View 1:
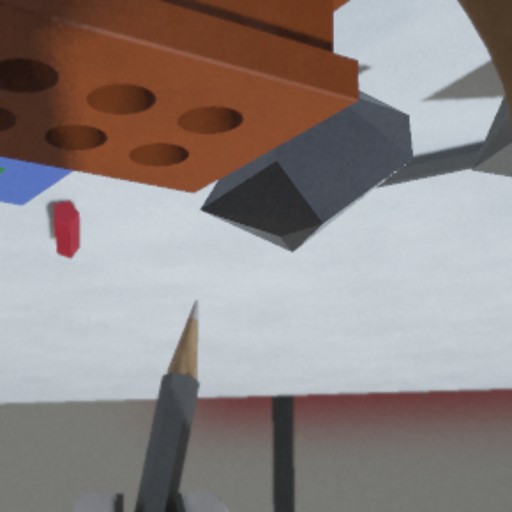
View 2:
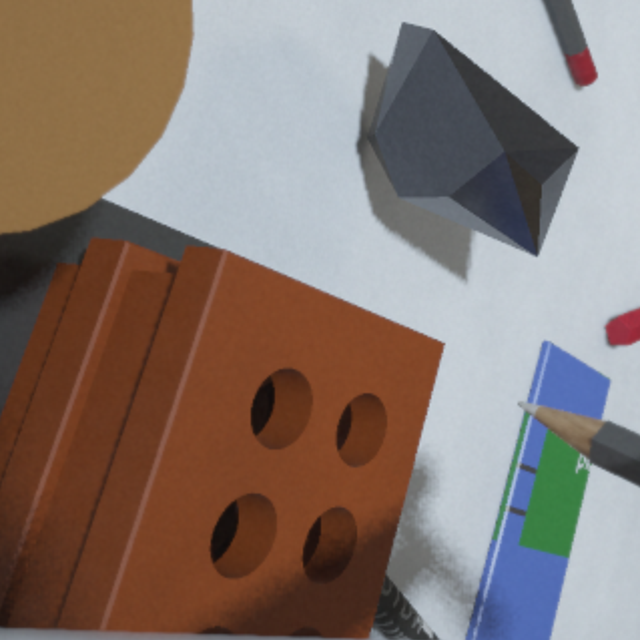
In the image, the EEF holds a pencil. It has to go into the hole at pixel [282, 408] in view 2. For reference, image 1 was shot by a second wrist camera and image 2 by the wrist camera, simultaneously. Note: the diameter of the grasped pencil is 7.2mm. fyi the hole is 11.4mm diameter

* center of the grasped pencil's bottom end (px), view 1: (196, 301)

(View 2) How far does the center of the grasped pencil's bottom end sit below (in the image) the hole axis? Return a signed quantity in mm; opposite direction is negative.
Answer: -5.4

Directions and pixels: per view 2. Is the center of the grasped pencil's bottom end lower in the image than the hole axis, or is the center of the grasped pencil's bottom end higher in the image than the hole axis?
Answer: higher
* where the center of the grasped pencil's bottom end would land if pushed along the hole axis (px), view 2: (367, 382)
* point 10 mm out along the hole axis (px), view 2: (339, 417)
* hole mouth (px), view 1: (210, 120)
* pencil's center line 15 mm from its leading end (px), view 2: (599, 441)
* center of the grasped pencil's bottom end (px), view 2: (519, 403)

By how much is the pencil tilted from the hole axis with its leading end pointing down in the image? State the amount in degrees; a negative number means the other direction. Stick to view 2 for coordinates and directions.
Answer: -14

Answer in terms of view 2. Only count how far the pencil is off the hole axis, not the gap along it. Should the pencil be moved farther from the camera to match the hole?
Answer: No

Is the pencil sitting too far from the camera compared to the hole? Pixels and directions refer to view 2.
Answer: Yes
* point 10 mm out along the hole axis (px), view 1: (210, 177)

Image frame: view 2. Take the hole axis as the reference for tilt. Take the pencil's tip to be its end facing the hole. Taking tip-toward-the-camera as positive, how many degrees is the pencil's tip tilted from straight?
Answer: -4 degrees

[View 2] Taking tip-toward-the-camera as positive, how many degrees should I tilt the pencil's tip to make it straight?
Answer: 4 degrees
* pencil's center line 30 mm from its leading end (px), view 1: (166, 452)
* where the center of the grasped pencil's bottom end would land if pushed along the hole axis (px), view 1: (195, 158)
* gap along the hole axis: 27.4 mm

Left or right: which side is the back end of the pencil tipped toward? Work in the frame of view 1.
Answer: Left

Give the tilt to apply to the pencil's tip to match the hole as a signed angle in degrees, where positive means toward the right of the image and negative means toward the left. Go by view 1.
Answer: -11°
